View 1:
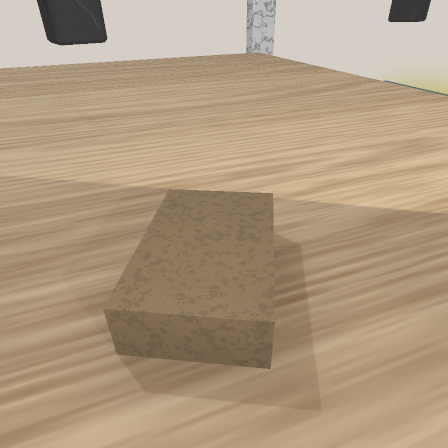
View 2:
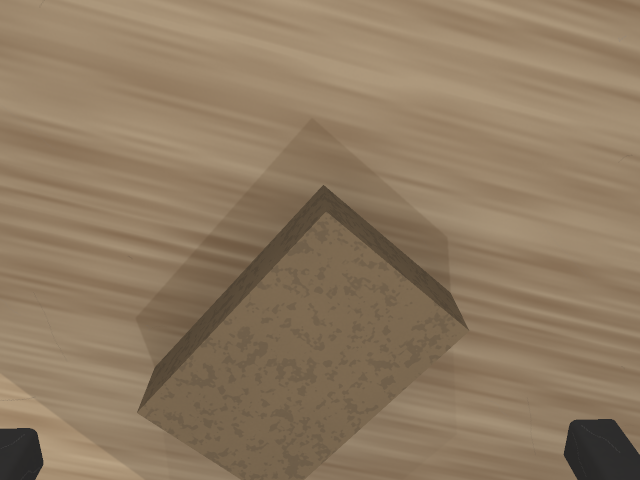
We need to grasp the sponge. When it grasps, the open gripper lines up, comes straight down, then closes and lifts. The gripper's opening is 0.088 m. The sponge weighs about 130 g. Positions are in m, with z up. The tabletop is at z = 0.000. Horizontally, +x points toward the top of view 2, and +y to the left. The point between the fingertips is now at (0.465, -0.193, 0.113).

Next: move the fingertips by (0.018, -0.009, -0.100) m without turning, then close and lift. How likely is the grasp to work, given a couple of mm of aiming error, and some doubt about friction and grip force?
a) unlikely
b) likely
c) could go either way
a
